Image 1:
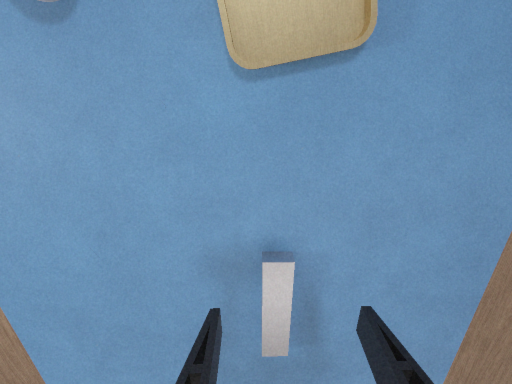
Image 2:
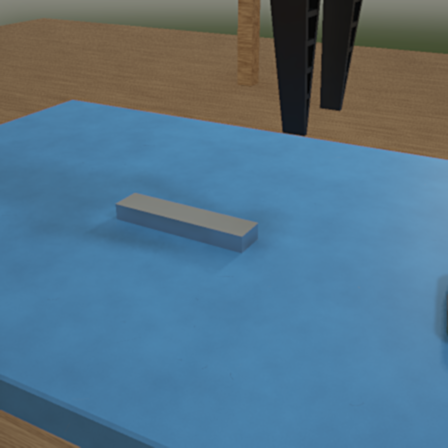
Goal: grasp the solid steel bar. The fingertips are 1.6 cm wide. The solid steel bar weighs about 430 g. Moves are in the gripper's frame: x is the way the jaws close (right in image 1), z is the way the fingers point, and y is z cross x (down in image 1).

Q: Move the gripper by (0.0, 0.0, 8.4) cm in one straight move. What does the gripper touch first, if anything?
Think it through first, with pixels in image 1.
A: Path of the gripper's tip: (289, 319) to (275, 224)
Height above the table: 11.2 cm to 2.8 cm
Nothing is in the way.
Answer: Nothing
